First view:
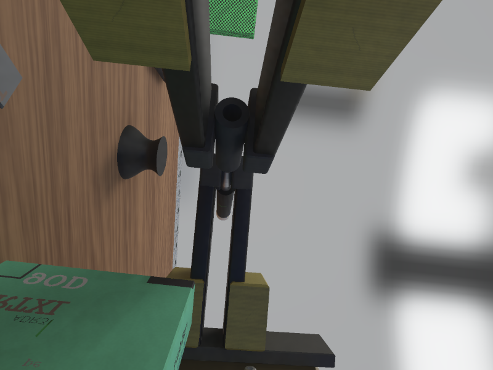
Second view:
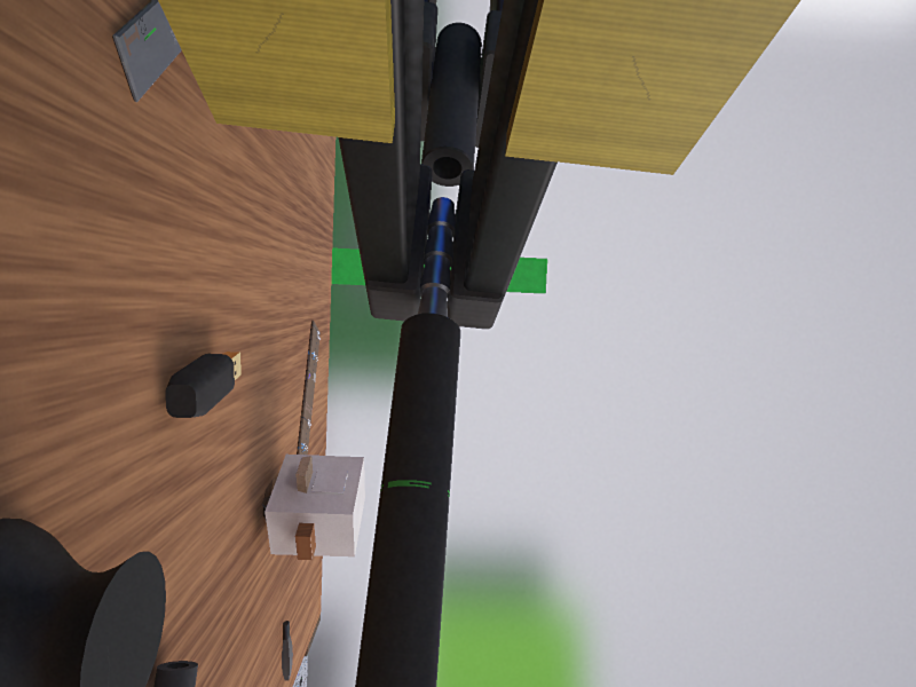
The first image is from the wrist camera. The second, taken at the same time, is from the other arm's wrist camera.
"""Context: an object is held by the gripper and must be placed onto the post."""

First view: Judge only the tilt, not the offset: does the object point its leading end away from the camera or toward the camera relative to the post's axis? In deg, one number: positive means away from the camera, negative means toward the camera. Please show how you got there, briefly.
If it were straight, the object would be seen about 21° from end-on
It's seen about 21° from end-on
Its tail end leans 21 - 21 = 0°
Answer: 0
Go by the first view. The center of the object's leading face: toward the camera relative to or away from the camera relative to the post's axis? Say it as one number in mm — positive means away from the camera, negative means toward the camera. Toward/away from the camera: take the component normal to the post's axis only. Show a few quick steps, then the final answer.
The first view: leading end at [228, 160], post at [227, 168]
The second view: leading end at [447, 168], post at [443, 205]
Let g be the gap along the axis, d the offset away from the first view's camera, and s the offset to the right in the first view
s ≈ 0.0 mm
In the first view it looks 3.4 mm out along the axis: 0.34 g + 0.94 d = 3.4
In the second view it looks 7.4 mm out along the axis: 0.73 g - 0.69 d = 7.4
Solving: g = 10.1 mm, d = 0.0 mm
Answer: 0.0
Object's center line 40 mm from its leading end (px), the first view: [232, 115]
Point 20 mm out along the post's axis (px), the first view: [228, 152]
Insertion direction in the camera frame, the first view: [-0.09, 0.29, 0.95]
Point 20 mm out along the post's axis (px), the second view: [450, 135]
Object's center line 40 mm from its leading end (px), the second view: [458, 48]
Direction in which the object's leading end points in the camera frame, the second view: [-0.06, 0.86, -0.51]
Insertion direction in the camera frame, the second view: [-0.06, 0.86, -0.51]
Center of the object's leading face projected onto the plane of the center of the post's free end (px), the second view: [443, 205]
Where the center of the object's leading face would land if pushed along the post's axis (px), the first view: [227, 168]
